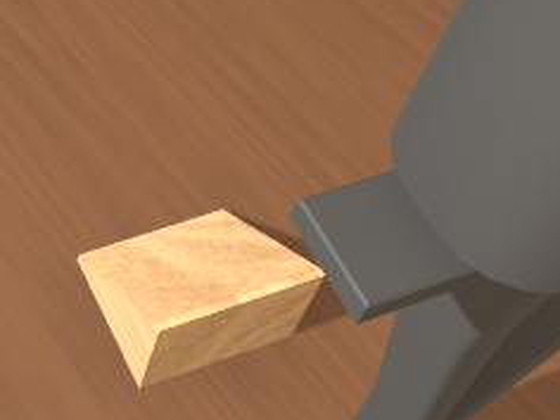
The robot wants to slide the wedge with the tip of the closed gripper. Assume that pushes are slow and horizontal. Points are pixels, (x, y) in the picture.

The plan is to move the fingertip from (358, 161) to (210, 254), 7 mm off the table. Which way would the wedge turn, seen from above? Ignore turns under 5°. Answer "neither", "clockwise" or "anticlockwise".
anticlockwise
